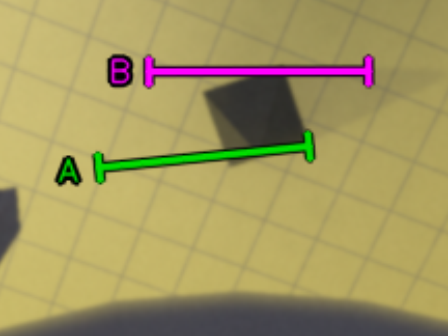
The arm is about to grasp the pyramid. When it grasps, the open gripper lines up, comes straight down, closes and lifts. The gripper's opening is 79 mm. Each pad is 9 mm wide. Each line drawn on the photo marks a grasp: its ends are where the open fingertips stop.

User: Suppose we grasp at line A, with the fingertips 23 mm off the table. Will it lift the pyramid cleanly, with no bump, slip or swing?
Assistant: Yes
